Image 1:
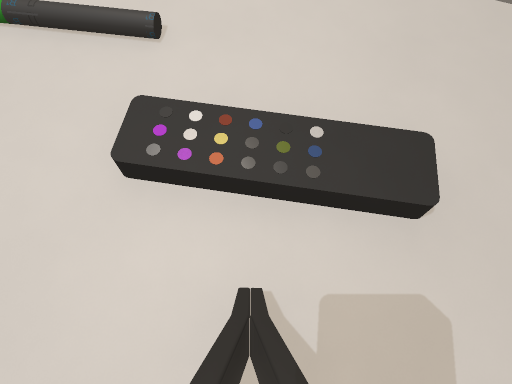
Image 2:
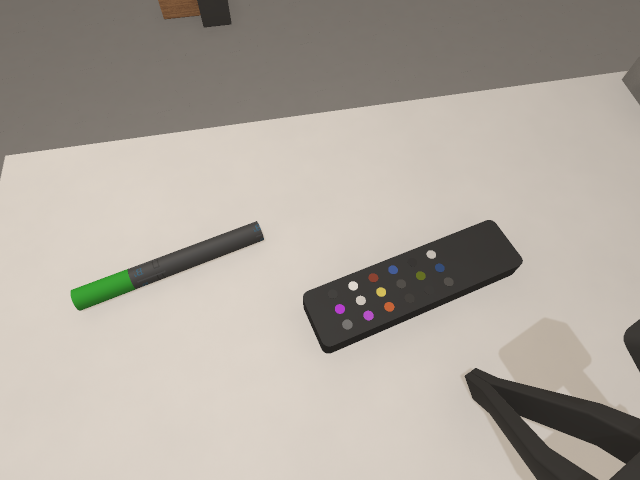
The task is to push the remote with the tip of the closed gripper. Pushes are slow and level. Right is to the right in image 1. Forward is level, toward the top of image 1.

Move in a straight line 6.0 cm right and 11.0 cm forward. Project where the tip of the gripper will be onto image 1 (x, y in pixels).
(358, 104)

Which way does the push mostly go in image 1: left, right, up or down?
up

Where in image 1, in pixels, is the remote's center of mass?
(274, 155)

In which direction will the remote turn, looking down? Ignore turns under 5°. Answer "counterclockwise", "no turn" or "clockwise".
counterclockwise
